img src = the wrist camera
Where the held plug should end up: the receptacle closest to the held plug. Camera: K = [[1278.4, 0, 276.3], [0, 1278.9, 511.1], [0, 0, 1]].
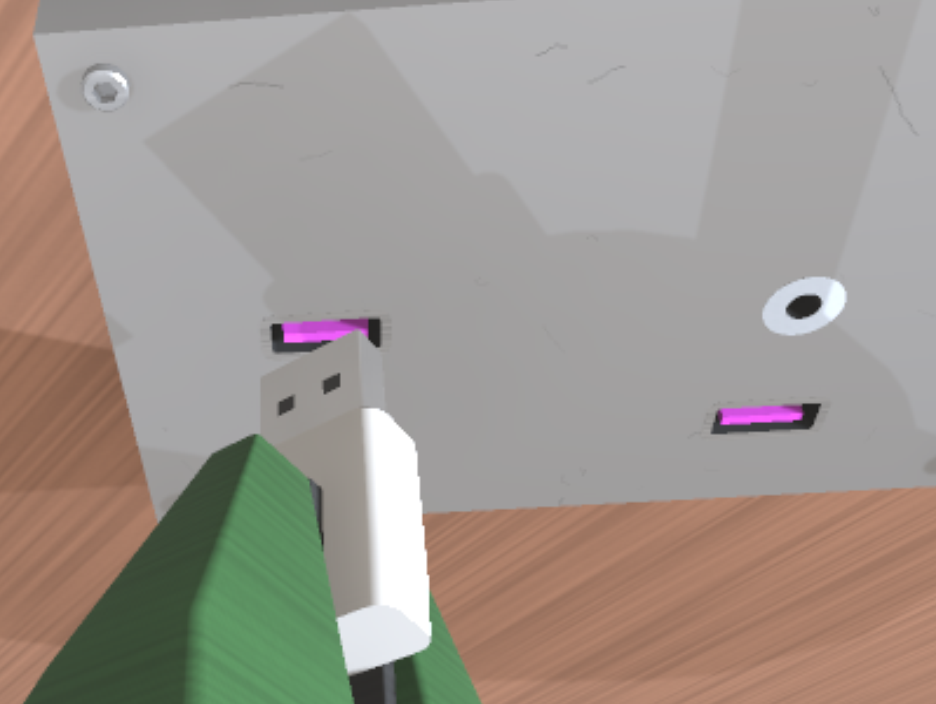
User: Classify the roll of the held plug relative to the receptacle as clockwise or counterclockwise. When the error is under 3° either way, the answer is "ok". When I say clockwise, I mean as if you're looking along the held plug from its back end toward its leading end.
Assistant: Counterclockwise
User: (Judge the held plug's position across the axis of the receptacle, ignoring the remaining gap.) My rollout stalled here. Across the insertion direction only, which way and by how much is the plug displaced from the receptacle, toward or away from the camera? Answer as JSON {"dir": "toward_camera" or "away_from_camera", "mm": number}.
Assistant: {"dir": "toward_camera", "mm": 9}
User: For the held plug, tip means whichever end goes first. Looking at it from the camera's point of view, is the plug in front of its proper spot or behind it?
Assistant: front
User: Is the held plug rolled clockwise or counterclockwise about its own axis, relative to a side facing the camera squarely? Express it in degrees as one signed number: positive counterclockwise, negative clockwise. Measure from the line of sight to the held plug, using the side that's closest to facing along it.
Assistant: 32
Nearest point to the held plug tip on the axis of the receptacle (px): (329, 421)
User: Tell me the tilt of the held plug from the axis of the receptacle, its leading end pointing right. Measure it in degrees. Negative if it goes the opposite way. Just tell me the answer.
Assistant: 0
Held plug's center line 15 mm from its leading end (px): (324, 481)
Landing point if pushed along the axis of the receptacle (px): (316, 277)
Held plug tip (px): (319, 364)
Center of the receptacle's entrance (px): (326, 335)
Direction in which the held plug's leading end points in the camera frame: [-0.01, -0.80, 0.60]
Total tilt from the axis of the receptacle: 0°
